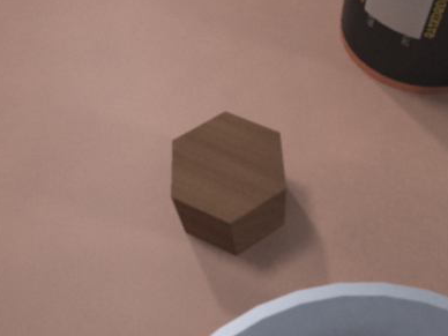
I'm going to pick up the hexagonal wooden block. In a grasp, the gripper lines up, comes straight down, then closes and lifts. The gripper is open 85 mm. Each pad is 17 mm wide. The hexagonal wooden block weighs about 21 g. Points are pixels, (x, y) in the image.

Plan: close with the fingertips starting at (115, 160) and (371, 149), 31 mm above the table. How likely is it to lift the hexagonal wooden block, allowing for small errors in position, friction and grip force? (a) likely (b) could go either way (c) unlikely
b
